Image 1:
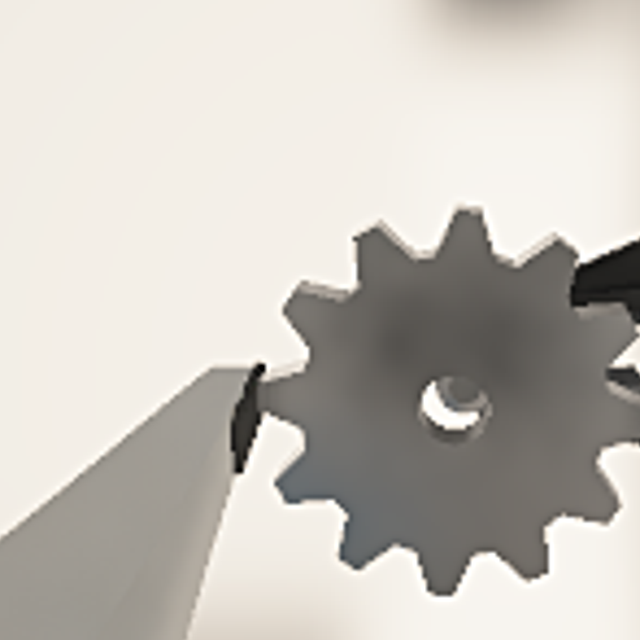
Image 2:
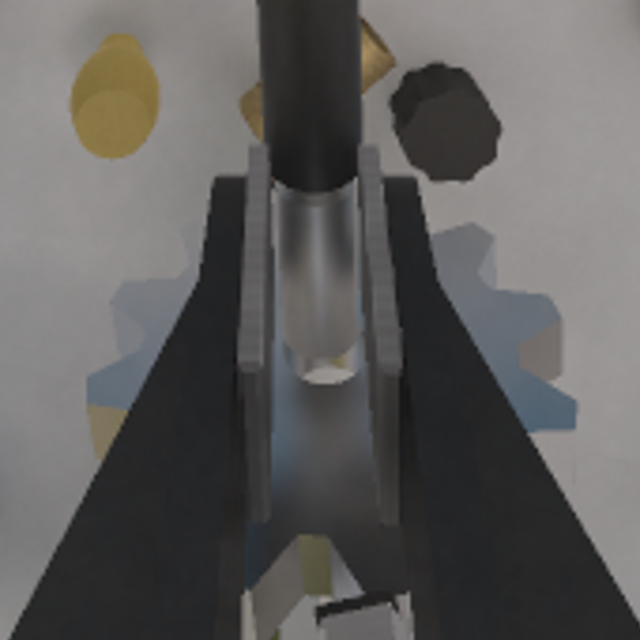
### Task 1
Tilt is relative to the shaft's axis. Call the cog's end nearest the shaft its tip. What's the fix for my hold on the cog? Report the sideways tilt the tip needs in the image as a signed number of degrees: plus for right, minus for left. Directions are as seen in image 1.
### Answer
-3°

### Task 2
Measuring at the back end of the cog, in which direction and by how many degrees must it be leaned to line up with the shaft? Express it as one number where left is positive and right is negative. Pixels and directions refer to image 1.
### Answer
-3°

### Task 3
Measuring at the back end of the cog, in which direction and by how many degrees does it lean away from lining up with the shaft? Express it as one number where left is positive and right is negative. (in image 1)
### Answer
+3°

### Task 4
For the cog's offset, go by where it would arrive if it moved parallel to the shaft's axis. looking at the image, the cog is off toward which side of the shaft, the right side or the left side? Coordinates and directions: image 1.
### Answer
the left side

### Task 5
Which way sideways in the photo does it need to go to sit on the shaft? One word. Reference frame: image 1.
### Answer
right

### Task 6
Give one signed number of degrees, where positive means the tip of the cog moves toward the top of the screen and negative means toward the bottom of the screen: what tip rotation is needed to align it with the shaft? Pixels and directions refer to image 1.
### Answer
-3
